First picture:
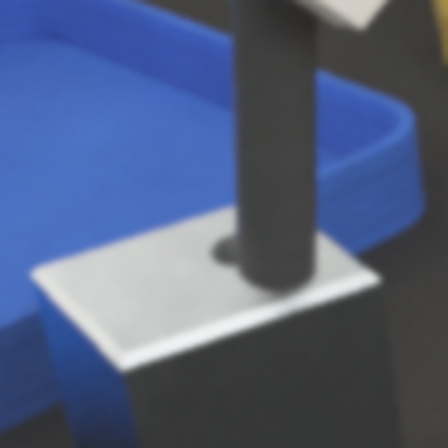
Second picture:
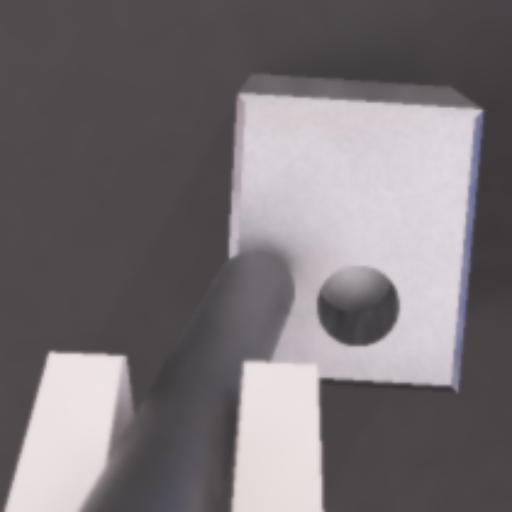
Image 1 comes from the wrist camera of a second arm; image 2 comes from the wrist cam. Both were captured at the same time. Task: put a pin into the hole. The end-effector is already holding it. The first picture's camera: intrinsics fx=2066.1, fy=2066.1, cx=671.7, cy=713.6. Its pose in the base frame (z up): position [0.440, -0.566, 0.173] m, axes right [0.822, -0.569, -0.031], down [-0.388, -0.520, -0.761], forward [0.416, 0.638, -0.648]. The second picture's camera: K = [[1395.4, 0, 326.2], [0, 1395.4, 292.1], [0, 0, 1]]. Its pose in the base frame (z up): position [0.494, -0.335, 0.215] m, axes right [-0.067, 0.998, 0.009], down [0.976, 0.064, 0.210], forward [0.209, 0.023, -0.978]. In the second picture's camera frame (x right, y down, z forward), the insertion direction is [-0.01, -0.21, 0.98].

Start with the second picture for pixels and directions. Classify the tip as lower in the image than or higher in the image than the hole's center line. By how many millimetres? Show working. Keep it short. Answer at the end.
Tip at (255, 289), hole at (358, 306)
Gap along the axis ≈ 2.3 mm
Pushed straight in, it lands at (256, 285)
Its miss has a component of 21.4 px up in the image
Scale that way ≈ 7.76 px/mm
Offset = 21.4 / 7.76 = 2.8 mm
=> higher, 2.8 mm
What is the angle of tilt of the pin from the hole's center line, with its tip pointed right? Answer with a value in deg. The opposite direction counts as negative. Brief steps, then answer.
Tip at (255, 289)
50 mm back along its center line: (173, 459)
If it were straight, that would be at (232, 405)
The difference has a component of 60.6 px left
At about 11.18 px/mm, that's 60.6 / 11.18 = 5.4 mm
Its rear end leans asin(5.4 / 50) = 6° that way, so its tip points right
=> +6
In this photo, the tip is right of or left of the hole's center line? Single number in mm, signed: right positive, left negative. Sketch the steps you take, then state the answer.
Tip at (255, 289), hole at (358, 306)
Gap along the axis ≈ 2.3 mm
Pushed straight in, it lands at (256, 285)
Its miss has a component of 101.8 px left
Scale that way ≈ 7.94 px/mm
Offset = 101.8 / 7.94 = 12.8 mm
=> -12.8
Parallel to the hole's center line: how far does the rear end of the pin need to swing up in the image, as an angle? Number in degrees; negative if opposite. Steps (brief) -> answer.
Tip at (255, 289)
50 mm back along its center line: (173, 459)
If it were straight, that would be at (232, 405)
The difference has a component of 55.3 px down in the image
At about 10.68 px/mm, that's 55.3 / 10.68 = 5.2 mm
Its rear end leans asin(5.2 / 50) = 6° that way, so its tip points up in the image
=> +6
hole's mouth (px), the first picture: (249, 248)
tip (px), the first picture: (277, 274)
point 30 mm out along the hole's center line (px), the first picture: (209, 29)
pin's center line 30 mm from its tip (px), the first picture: (274, 51)
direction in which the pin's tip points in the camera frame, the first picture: [-0.12, 0.74, 0.66]
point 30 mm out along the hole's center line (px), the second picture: (367, 369)
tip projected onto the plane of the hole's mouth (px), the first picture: (279, 290)
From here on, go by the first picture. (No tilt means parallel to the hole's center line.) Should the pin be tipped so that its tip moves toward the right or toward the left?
Its tip should move toward the right.
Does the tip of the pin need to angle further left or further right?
Further right
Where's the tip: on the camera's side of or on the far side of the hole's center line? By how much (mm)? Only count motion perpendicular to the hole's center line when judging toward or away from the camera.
camera's side, 12.8 mm
